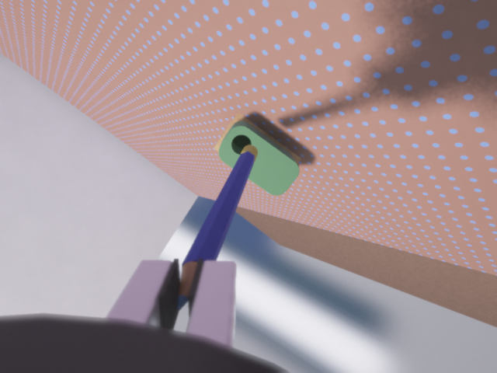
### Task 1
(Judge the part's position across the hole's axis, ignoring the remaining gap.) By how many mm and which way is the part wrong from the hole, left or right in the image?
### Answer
6.6 mm right

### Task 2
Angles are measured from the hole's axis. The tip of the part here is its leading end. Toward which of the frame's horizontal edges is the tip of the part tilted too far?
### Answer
Toward the top edge

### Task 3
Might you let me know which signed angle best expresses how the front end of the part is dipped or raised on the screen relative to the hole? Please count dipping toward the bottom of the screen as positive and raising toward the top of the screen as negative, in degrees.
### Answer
-7°

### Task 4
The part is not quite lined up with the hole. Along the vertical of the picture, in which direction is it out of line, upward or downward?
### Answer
Downward

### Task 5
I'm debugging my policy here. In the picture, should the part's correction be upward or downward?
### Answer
Upward

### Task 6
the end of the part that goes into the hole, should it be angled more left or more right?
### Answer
left

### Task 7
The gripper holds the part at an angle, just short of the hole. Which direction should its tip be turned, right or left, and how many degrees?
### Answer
Left, 10 degrees
